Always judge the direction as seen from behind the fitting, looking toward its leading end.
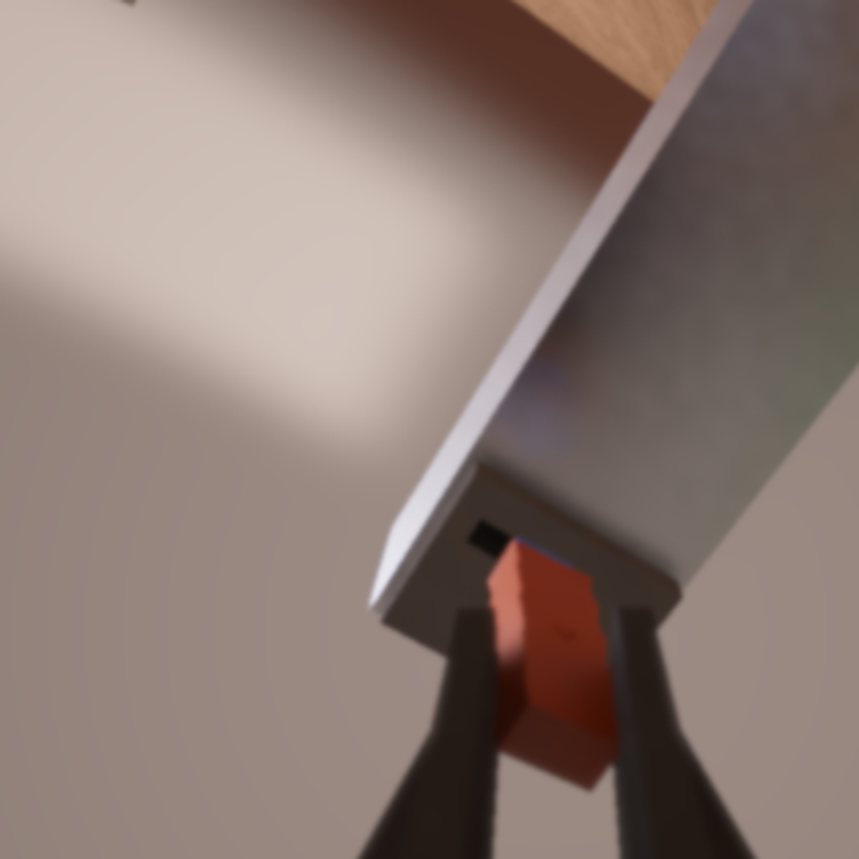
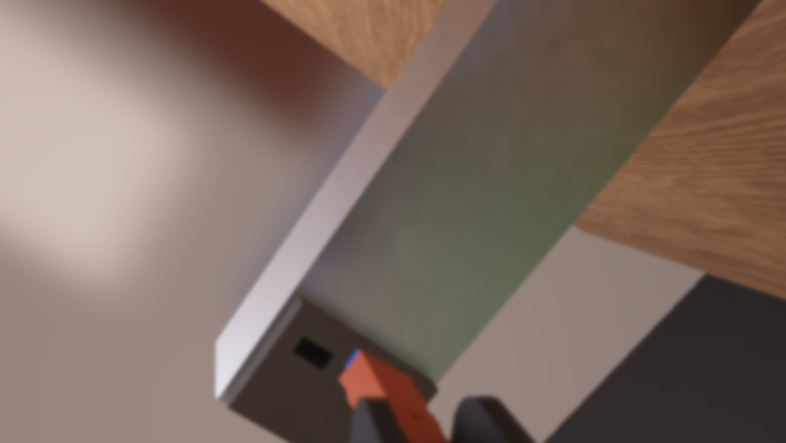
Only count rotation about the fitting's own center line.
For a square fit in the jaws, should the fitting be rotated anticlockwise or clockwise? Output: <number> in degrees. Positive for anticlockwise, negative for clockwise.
30.8
